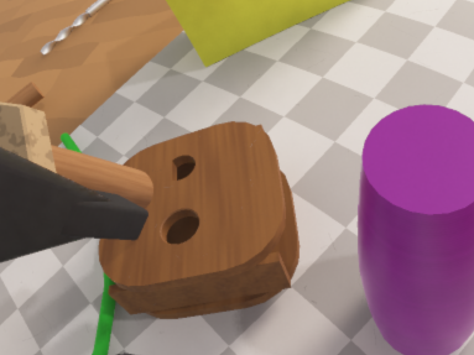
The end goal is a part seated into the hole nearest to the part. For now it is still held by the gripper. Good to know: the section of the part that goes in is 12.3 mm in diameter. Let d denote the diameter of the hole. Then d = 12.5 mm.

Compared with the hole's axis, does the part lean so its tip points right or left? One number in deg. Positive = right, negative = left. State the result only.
+18
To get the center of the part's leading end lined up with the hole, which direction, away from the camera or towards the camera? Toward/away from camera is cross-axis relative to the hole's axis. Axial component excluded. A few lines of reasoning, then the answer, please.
Tip at (133, 191), hole at (179, 226)
Gap along the axis ≈ 19.0 mm
Pushed straight in, it lands at (163, 228)
Its miss has a component of 7.5 px away from the camera
Scale that way ≈ 2.38 px/mm
Offset = 7.5 / 2.38 = 3.2 mm
Answer: Towards
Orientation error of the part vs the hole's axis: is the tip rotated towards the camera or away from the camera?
Away
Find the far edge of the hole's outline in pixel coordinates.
(170, 214)
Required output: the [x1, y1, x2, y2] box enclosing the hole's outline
[161, 209, 198, 243]
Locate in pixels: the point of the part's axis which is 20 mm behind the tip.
(94, 182)
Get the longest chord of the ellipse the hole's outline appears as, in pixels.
41 px
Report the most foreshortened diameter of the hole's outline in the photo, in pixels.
30 px
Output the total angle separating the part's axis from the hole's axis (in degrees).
31 degrees
